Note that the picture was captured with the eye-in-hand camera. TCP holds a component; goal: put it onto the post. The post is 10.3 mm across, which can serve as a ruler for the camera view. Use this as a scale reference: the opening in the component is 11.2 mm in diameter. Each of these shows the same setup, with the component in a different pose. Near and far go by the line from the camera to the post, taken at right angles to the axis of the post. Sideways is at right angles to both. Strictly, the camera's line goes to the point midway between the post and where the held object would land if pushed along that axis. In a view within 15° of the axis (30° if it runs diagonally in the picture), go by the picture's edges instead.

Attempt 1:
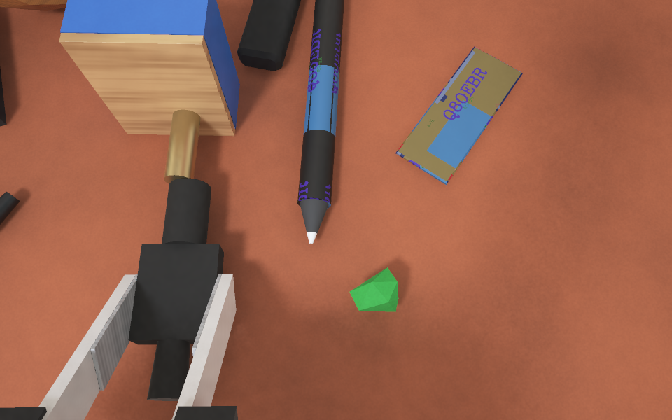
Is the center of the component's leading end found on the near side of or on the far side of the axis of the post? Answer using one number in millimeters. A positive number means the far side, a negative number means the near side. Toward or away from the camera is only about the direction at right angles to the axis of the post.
+3
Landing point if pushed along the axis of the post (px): x=190, y=185

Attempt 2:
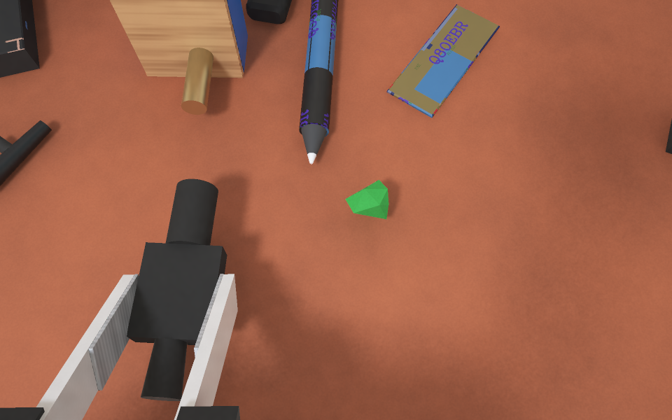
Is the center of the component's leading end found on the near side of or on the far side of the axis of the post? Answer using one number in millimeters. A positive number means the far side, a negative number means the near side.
-7
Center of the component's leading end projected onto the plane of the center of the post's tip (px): x=209, y=100

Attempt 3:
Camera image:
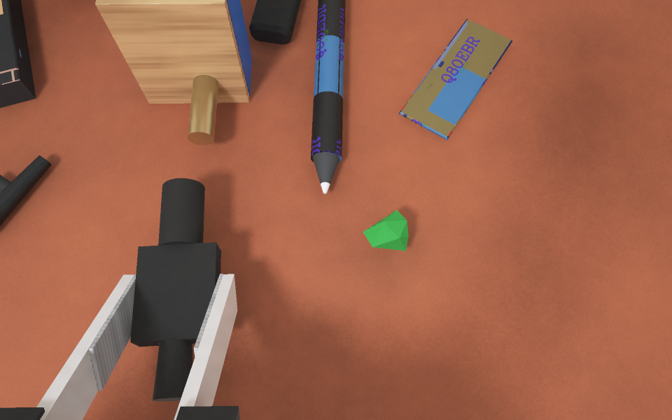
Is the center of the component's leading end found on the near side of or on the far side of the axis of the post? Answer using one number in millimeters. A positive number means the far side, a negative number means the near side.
-3
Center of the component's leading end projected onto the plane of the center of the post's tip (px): x=189, y=133

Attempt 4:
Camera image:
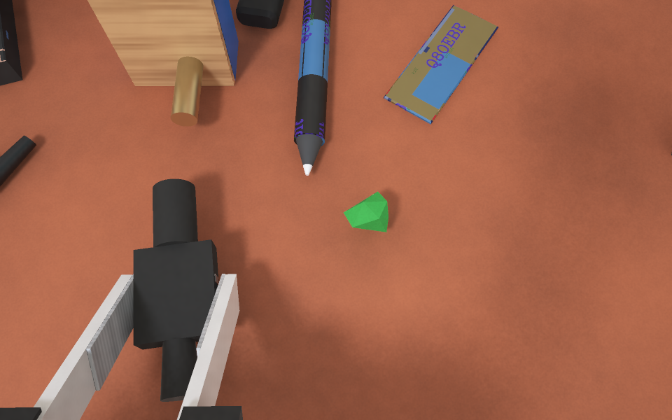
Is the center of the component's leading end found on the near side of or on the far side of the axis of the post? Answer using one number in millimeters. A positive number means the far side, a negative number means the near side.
-2
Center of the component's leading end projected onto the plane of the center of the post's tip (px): x=182, y=117

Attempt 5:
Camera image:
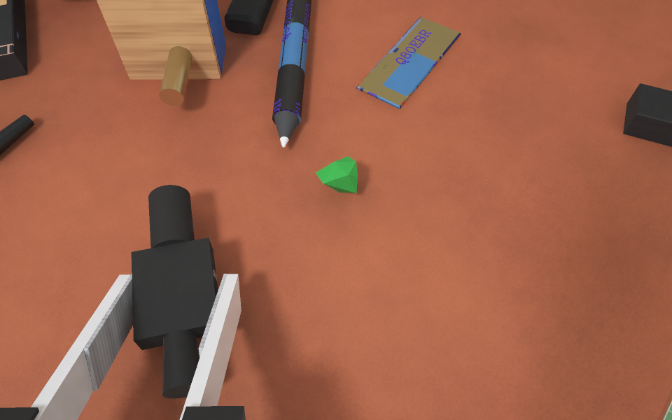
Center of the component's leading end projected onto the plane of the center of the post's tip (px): x=188, y=97

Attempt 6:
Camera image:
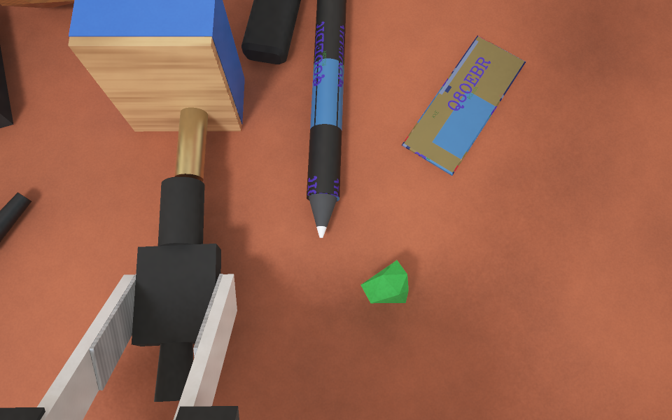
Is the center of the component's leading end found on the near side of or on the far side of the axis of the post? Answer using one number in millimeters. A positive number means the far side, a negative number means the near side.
-1
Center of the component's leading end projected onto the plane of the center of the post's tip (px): x=183, y=177

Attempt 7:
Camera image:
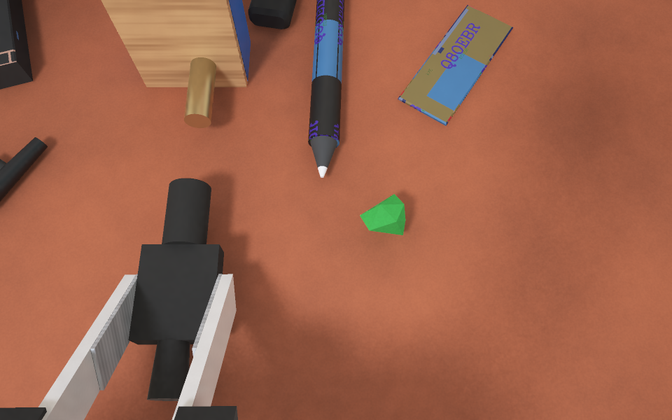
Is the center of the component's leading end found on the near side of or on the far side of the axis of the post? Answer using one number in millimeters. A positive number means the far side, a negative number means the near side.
0
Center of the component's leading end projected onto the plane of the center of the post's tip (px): x=197, y=121

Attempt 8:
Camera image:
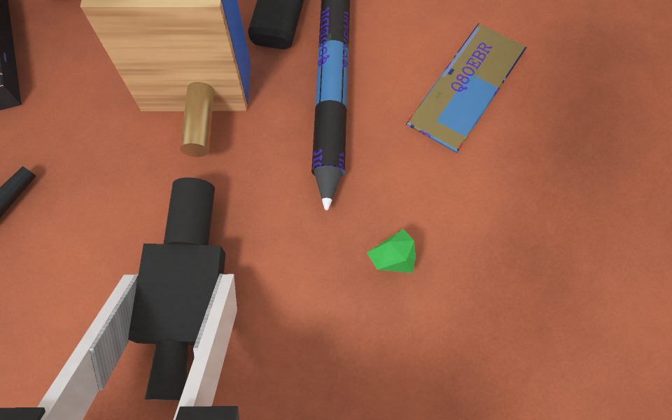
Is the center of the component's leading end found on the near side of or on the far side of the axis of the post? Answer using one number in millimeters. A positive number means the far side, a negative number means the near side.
+5
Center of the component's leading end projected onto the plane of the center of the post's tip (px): x=197, y=156
